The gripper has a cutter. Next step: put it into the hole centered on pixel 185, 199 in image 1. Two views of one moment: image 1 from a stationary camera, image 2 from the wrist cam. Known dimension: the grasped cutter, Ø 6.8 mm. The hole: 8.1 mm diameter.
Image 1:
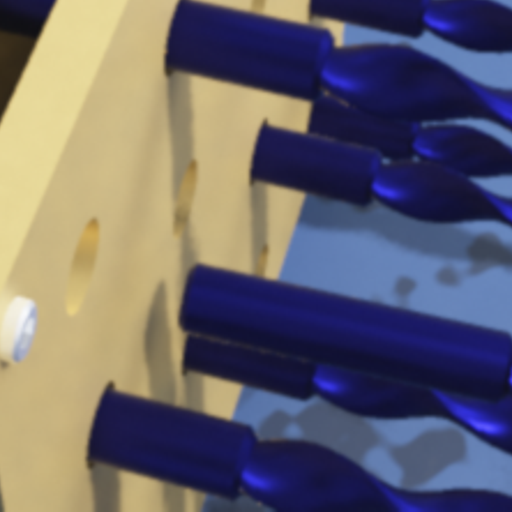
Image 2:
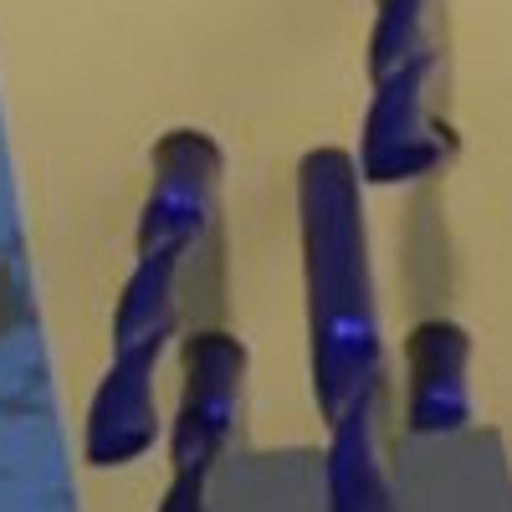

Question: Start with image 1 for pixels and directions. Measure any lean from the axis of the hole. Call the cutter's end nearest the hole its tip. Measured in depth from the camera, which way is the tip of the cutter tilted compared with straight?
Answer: Toward the camera
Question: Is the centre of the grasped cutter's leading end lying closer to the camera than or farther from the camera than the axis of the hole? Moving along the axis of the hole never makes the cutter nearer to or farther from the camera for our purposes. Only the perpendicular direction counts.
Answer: closer
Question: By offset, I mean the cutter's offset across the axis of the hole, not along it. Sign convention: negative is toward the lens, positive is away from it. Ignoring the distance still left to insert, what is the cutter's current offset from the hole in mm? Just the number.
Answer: -5.4
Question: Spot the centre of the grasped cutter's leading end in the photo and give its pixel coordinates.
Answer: [183, 295]
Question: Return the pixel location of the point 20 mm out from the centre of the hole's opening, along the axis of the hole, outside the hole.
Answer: [383, 247]
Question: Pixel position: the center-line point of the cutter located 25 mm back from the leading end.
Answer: [442, 354]
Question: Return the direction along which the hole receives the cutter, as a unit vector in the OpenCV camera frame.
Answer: [-0.95, -0.19, 0.23]
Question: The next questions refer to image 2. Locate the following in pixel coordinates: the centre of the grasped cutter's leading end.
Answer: [326, 168]
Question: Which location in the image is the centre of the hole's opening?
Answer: [425, 148]
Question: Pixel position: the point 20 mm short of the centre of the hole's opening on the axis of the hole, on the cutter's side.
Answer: [424, 241]
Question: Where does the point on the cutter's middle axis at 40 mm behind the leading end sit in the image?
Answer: [352, 417]
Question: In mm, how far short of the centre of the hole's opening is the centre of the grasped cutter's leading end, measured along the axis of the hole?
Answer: 3.1 mm
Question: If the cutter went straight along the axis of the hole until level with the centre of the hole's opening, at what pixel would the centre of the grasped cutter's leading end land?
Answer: [327, 155]
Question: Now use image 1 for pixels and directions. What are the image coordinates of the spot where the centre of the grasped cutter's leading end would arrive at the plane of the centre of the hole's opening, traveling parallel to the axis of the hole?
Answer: [152, 288]
